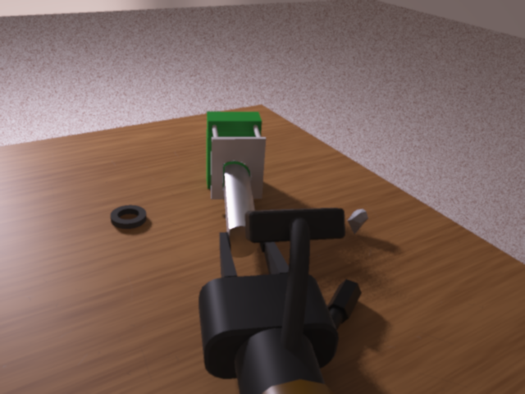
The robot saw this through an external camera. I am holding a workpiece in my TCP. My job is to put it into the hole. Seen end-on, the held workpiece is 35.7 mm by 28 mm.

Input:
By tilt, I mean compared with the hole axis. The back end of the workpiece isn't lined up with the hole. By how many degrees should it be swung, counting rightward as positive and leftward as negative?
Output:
+2.4°
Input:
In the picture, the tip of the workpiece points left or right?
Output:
right
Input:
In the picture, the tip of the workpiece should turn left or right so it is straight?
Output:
left
